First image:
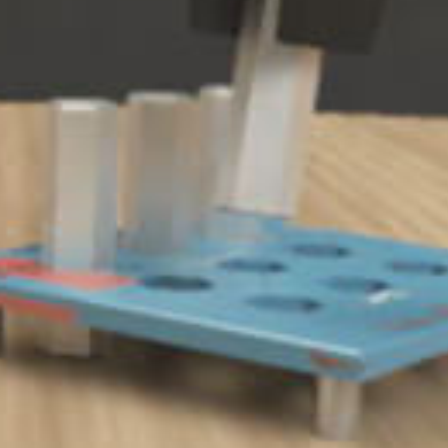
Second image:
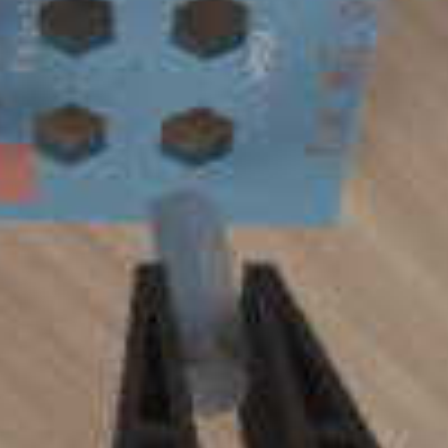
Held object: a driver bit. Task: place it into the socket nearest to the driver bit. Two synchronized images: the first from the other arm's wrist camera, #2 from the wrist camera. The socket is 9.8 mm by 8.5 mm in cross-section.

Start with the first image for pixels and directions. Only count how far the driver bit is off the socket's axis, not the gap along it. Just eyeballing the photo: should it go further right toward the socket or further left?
It should go further right.
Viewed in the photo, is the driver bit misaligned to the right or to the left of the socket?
Left
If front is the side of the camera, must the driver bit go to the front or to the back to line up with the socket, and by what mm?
To the back, 1.8 mm.
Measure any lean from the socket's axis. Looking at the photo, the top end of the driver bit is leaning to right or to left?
right
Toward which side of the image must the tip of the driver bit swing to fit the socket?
Right
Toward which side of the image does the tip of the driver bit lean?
Left
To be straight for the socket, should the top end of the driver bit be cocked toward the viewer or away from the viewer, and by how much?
Toward the viewer, 8°
